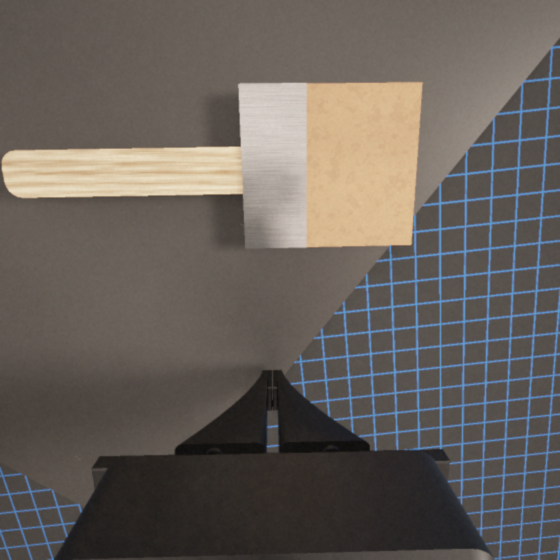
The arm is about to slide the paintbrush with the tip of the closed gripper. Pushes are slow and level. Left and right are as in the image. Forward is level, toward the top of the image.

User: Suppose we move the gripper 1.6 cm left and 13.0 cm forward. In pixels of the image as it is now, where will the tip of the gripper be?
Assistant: (231, 84)

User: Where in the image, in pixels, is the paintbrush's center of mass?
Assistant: (262, 171)

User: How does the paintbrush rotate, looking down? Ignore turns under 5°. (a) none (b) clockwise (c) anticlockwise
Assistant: b

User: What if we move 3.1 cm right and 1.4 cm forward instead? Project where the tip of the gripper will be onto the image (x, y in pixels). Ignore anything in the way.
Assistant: (337, 352)

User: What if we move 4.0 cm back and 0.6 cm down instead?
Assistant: (272, 444)

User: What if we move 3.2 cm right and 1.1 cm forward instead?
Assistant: (339, 359)

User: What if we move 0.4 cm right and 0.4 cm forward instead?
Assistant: (281, 372)

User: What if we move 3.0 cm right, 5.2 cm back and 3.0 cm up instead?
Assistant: (342, 521)
